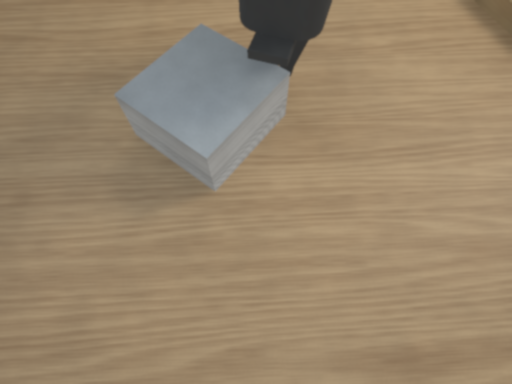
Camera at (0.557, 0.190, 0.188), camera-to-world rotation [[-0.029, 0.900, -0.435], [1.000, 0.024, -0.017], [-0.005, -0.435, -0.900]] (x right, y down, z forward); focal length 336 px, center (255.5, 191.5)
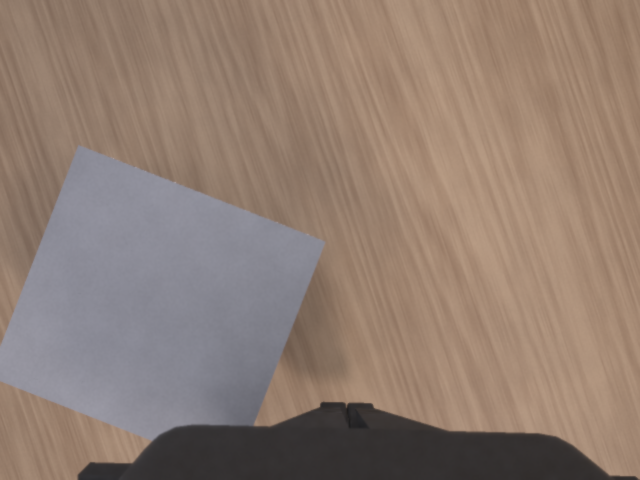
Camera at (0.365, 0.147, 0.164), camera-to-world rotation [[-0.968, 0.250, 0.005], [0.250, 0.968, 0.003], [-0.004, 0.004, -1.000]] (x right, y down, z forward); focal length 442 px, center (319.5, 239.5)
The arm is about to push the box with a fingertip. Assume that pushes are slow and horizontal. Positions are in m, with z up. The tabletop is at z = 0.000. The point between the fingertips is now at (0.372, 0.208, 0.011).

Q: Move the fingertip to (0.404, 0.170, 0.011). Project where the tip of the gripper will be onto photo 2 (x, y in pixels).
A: (230, 330)

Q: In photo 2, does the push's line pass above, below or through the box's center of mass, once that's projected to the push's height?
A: Through it

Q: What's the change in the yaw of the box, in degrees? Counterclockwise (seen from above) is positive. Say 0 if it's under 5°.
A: 0

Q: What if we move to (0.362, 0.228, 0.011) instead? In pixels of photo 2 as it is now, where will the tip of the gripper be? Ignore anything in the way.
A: (389, 461)

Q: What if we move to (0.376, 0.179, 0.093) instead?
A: (309, 447)
